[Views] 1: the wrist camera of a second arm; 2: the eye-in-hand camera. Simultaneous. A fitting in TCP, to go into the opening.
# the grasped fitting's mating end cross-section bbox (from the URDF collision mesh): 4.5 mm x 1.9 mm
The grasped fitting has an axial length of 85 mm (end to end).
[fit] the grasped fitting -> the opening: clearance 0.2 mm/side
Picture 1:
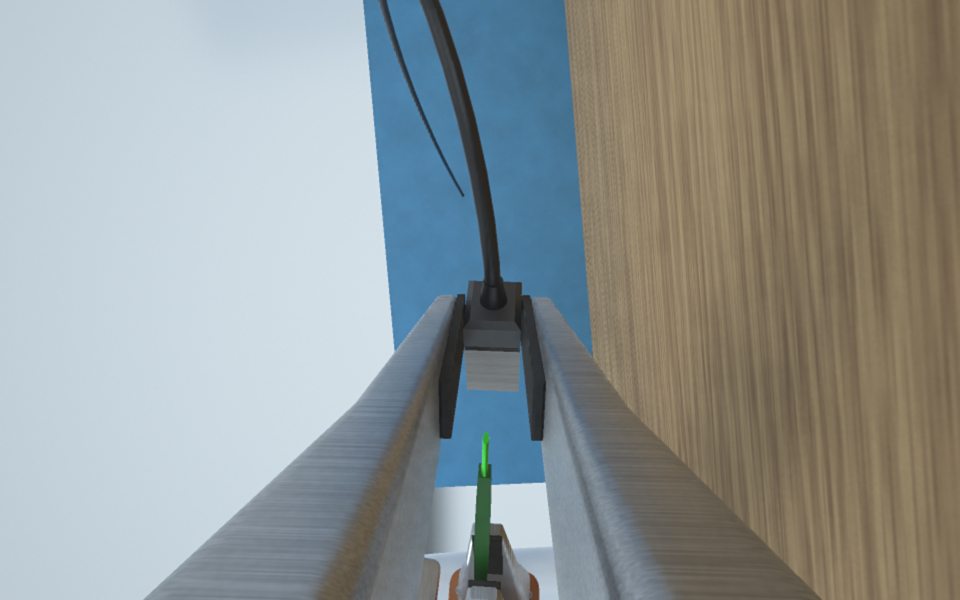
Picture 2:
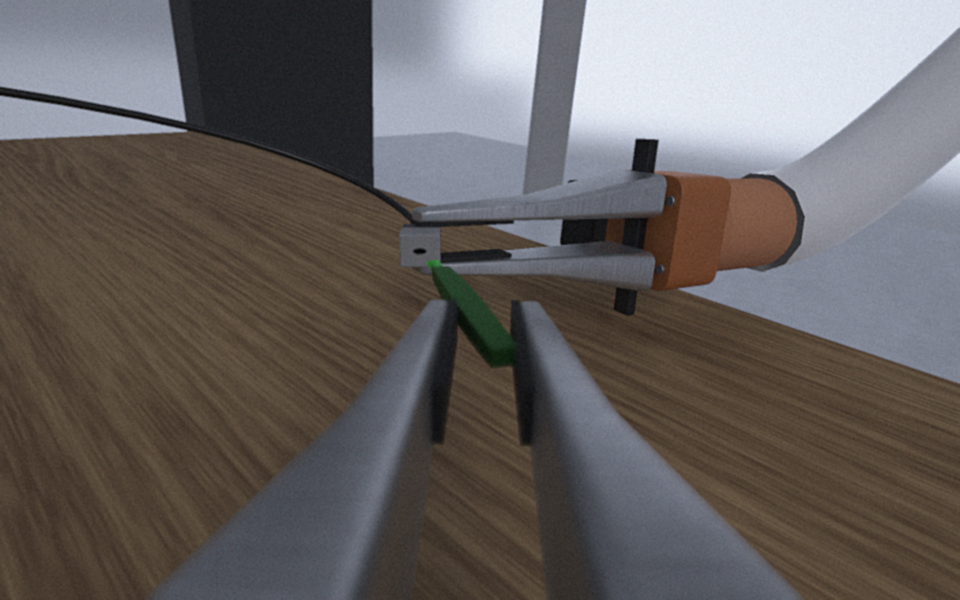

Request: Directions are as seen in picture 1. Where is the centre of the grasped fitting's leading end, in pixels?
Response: [485, 438]
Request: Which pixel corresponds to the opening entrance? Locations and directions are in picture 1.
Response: [494, 366]
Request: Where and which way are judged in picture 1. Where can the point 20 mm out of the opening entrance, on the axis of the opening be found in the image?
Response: [494, 410]
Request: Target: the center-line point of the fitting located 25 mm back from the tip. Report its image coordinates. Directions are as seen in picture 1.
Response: [483, 492]
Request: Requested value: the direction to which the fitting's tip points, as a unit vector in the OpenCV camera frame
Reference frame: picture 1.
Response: [0.02, -0.82, -0.58]
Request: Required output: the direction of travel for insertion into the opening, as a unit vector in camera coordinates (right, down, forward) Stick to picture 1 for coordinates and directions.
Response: [-0.03, -0.70, -0.71]
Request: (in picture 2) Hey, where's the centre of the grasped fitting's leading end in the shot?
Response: [432, 262]
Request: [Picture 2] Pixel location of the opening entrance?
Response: [419, 251]
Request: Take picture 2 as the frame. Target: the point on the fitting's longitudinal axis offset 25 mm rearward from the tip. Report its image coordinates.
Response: [446, 280]
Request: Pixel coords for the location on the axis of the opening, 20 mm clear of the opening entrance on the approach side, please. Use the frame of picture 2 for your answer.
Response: [417, 264]
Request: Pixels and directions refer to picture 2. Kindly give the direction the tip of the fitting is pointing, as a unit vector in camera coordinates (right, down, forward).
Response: [-0.24, -0.28, 0.93]
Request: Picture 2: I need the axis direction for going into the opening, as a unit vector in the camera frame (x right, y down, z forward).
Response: [-0.06, -0.31, 0.95]
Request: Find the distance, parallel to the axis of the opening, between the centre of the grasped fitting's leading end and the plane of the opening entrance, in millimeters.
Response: 25.8 mm
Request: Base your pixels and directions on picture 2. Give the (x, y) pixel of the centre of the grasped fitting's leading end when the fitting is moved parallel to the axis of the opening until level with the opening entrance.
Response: [434, 245]
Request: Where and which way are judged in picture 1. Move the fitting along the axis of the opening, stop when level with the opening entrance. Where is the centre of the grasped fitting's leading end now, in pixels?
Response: [484, 383]
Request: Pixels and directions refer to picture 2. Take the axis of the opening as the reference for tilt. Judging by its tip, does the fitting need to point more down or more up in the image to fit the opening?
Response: up
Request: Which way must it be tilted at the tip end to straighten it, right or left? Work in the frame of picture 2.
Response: right
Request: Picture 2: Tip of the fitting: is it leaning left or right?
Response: Left.
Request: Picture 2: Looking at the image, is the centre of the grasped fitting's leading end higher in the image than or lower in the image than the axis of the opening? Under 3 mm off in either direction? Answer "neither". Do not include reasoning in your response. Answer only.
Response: neither
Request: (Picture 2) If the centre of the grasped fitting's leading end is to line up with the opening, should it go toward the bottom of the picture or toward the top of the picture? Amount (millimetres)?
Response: 2.2 mm down
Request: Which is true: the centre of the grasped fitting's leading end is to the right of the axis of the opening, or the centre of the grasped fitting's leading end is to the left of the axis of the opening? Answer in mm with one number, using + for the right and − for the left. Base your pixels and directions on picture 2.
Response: 5.4
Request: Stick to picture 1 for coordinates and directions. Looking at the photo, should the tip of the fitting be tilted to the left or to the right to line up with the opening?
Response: To the left.
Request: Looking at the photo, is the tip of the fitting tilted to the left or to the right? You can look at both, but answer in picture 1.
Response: To the right.
